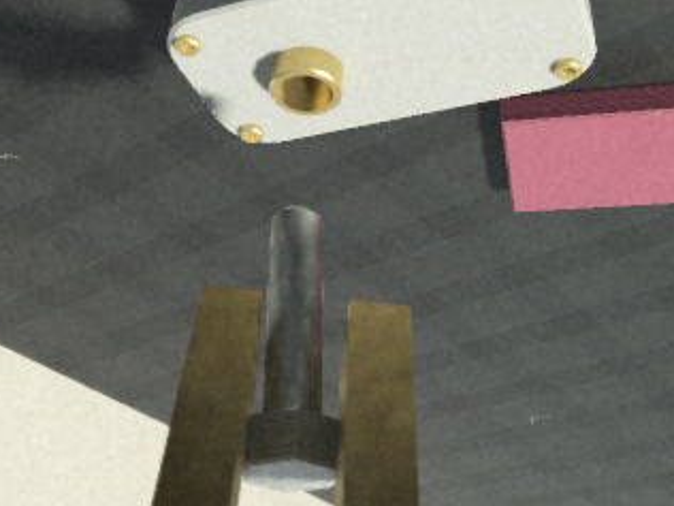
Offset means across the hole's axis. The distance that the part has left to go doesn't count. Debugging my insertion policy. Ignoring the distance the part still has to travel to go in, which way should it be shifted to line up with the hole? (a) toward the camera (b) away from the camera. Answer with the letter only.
a
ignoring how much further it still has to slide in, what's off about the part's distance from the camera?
it's too far
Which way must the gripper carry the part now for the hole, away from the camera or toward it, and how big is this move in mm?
Toward the camera, 2.4 mm.
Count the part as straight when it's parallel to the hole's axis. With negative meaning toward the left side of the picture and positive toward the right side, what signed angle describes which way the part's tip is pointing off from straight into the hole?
-4°
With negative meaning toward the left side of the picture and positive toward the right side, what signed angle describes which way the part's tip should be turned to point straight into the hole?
+4°
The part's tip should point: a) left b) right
b
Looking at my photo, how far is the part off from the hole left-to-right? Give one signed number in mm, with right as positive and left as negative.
+0.8 mm
